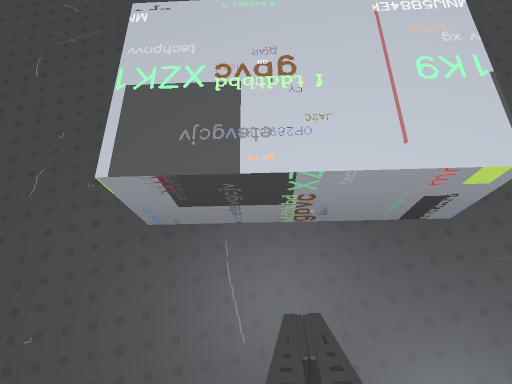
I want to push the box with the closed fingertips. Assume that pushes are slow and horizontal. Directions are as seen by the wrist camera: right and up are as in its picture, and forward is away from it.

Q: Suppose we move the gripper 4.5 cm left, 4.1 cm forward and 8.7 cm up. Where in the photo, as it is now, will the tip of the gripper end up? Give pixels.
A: (189, 98)

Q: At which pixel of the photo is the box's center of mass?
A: (295, 113)

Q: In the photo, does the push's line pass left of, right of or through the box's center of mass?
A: Left of it

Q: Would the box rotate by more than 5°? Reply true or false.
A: true

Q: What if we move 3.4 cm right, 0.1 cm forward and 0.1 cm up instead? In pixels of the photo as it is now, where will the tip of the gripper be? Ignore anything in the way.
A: (402, 323)
